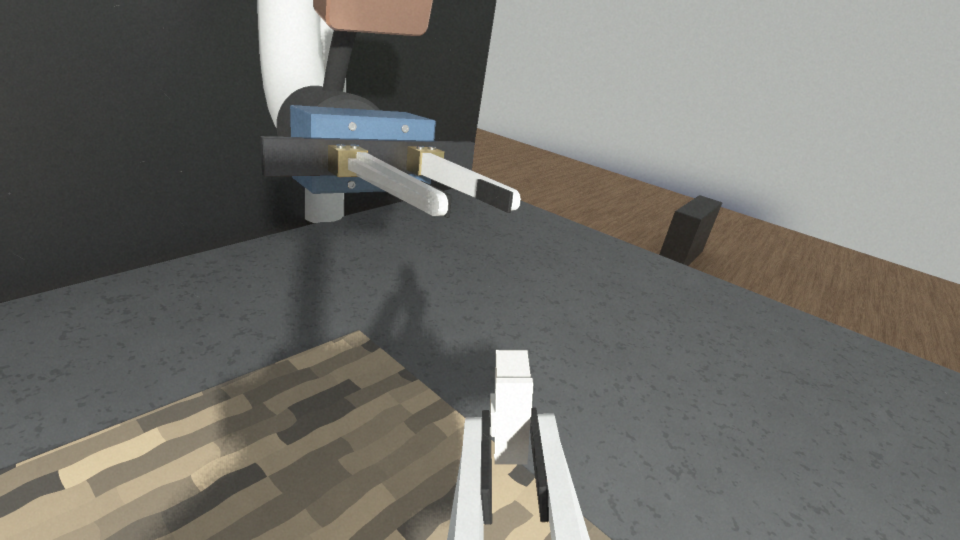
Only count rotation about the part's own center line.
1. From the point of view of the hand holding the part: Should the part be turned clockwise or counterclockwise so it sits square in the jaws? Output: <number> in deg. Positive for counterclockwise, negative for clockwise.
4
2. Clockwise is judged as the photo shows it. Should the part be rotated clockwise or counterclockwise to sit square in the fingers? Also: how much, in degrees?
counterclockwise, 4°
